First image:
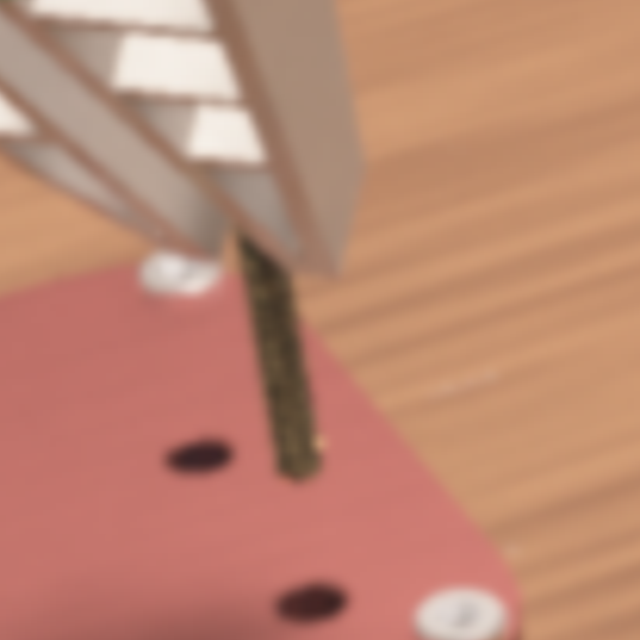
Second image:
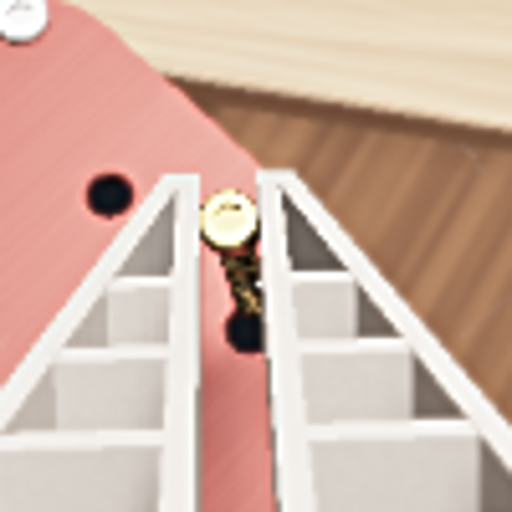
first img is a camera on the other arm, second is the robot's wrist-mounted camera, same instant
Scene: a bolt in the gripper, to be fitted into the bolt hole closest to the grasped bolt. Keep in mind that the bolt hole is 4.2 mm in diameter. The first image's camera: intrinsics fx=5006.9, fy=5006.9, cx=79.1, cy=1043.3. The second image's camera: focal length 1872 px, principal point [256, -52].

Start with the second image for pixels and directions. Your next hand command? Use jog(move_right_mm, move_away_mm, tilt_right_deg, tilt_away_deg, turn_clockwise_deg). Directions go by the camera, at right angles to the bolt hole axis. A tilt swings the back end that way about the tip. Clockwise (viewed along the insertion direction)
jog(0.0, 0.0, 4, 0, 0)
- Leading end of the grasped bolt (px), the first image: [299, 471]
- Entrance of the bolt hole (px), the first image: [311, 601]
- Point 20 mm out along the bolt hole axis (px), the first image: [285, 307]
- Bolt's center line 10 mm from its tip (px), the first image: [274, 320]
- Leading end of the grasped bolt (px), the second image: [249, 300]
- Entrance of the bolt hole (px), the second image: [249, 329]
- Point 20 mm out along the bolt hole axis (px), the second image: [249, 261]
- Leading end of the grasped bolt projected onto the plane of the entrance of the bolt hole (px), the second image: [249, 329]
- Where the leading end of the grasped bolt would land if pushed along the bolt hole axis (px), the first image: [311, 601]
